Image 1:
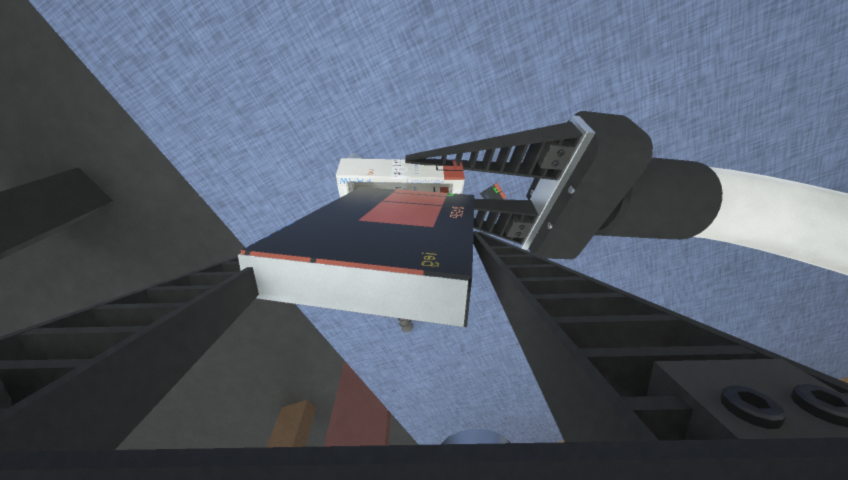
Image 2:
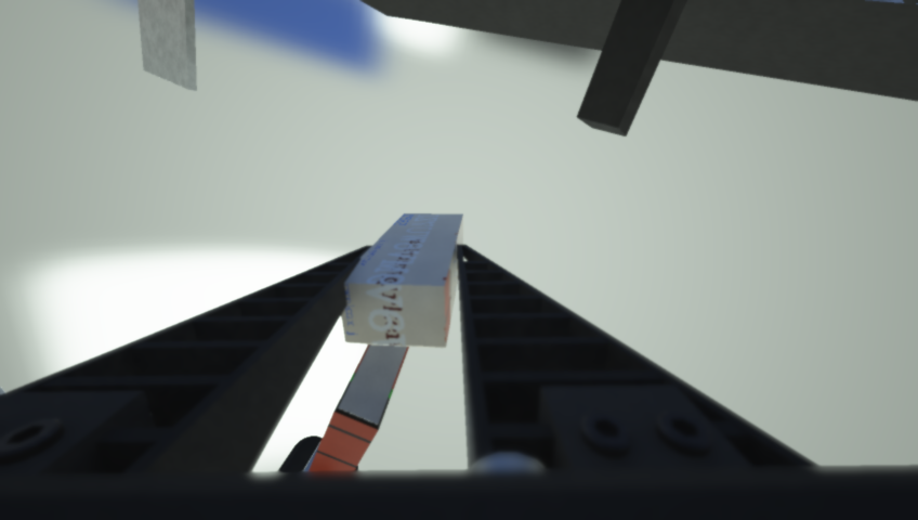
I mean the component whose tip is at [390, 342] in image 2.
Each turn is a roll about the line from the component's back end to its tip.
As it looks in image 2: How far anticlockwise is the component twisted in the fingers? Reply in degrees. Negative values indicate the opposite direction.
4
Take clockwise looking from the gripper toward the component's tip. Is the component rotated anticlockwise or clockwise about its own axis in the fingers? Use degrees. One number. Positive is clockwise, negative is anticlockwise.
4
